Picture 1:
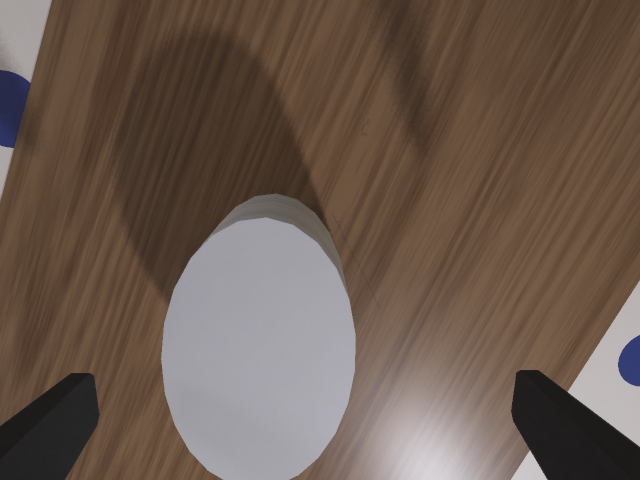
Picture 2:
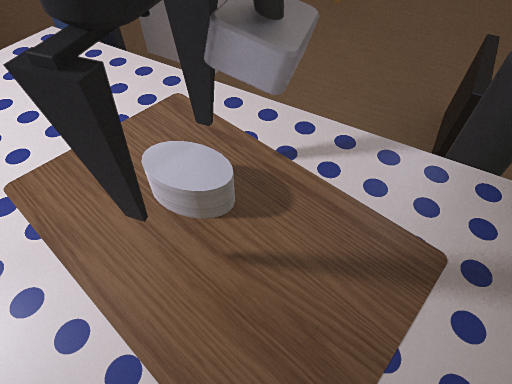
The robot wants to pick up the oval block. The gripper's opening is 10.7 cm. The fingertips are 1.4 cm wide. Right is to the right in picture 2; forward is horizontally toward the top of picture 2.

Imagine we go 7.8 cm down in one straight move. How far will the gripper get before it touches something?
About 5.2 cm
